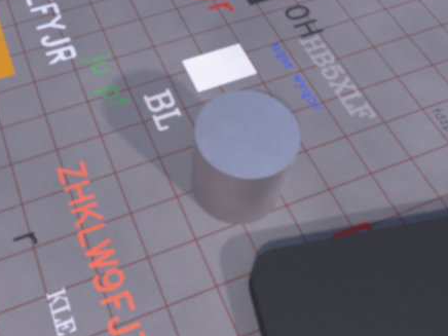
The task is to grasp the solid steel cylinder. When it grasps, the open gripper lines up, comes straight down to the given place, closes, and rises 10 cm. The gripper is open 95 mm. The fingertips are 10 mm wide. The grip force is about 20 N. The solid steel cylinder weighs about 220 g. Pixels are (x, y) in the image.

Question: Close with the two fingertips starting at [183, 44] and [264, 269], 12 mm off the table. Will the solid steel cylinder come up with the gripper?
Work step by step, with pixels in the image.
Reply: Way in: clear.
The fingers overlap it by 21 mm from their tips.
Width at the pads: 32 mm
Once gripped, the pads press on it head-on.
Weight: about 220 g
Center of mass: [241, 159], 4 mm horizontally from the middle of where it's gripped
The pads can hold that.
Answer: Yes.
